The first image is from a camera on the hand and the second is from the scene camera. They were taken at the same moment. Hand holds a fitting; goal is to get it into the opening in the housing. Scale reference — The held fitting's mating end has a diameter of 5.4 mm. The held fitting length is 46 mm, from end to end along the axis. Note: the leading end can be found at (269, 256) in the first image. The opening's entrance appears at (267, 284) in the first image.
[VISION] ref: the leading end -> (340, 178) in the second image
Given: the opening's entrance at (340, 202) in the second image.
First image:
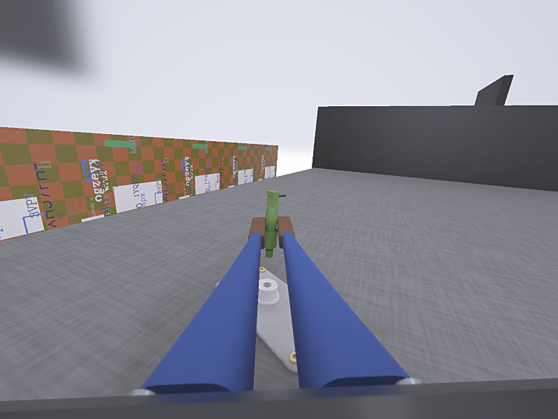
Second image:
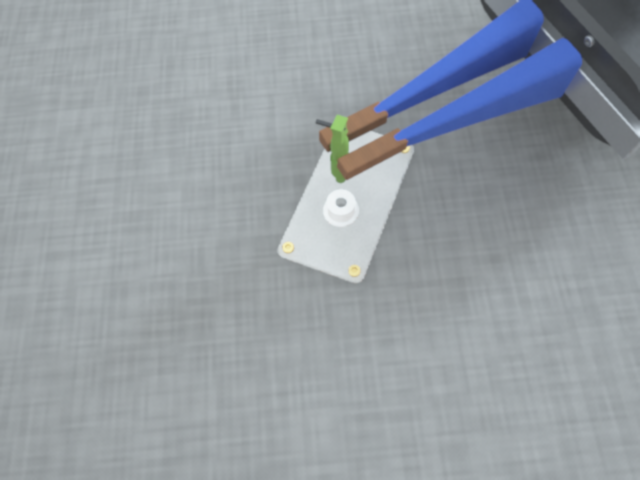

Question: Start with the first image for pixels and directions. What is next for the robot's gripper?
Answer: It's lined up and straight, so guide it straight in.
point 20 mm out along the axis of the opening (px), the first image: (268, 259)
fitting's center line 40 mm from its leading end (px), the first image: (272, 199)
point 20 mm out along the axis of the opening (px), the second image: (340, 182)
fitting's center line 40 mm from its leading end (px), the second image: (339, 130)
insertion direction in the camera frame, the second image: [0.04, 0.45, 0.89]
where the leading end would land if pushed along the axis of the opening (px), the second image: (341, 201)
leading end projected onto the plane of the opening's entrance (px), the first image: (267, 284)
